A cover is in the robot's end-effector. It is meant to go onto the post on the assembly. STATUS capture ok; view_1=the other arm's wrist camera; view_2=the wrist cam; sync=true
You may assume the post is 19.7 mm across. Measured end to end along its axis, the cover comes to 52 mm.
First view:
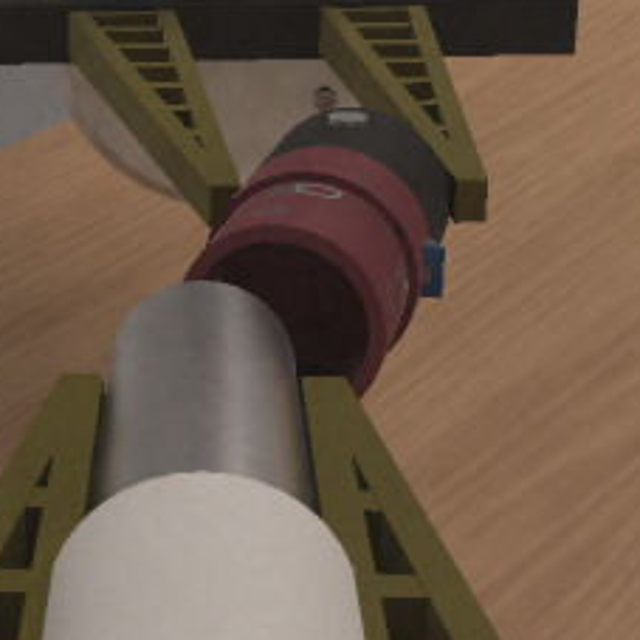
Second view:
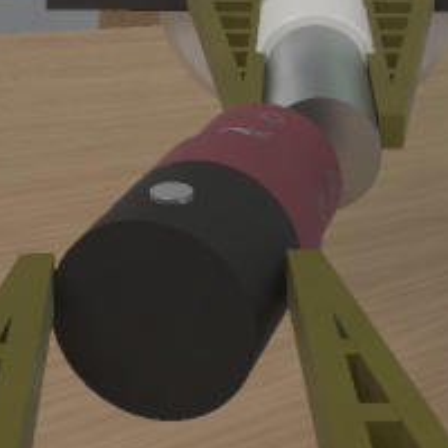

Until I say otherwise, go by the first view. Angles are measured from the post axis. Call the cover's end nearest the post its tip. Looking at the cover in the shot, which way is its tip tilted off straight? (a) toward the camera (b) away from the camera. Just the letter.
a
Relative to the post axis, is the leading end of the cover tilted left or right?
Left
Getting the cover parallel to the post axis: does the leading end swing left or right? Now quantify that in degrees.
14 deg right
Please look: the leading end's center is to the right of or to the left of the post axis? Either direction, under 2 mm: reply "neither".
Right
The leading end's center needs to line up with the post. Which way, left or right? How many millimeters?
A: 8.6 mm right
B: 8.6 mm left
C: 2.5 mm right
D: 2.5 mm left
B
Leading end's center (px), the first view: (278, 328)
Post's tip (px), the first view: (201, 368)
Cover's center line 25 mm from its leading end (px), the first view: (319, 259)
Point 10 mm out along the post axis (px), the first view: (201, 333)
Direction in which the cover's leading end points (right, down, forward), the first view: [-0.28, 0.28, -0.92]
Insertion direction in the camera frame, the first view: [-0.03, 0.29, -0.95]
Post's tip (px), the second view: (320, 155)
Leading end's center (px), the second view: (265, 176)
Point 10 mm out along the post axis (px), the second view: (321, 176)
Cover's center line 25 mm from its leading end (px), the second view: (217, 237)
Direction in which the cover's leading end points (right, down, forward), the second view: [0.34, -0.31, 0.89]
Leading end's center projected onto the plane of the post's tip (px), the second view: (267, 153)
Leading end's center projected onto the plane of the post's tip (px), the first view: (283, 366)
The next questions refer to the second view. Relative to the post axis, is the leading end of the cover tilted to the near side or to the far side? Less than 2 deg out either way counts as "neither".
neither
